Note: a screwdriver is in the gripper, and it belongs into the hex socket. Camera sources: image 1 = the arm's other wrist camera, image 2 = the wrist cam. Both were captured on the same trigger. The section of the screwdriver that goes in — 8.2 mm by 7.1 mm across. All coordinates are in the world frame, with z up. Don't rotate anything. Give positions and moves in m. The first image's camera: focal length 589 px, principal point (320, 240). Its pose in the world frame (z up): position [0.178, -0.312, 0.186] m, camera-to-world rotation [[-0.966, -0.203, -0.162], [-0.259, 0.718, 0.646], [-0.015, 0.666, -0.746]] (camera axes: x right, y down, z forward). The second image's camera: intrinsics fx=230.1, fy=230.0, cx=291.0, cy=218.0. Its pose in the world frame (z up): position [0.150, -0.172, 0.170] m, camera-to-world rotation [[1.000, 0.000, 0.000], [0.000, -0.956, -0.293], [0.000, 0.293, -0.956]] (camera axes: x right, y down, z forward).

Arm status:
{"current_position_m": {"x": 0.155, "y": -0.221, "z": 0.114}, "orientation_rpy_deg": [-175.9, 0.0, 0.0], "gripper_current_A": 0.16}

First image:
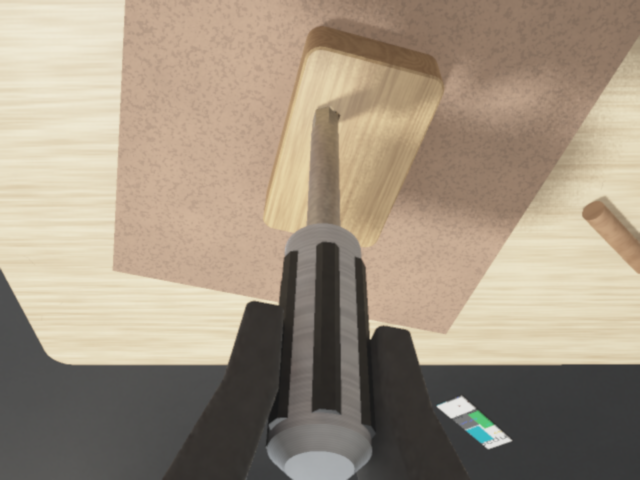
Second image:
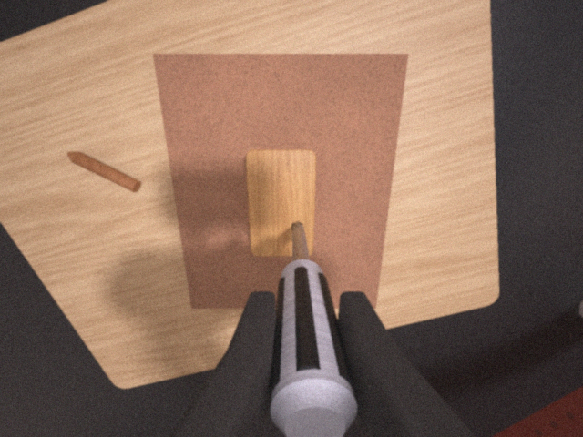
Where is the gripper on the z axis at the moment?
0.114
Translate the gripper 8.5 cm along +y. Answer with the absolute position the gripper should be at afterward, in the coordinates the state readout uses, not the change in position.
{"x": 0.155, "y": -0.136, "z": 0.114}
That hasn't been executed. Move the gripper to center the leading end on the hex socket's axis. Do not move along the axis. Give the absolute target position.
{"x": 0.154, "y": -0.220, "z": 0.114}
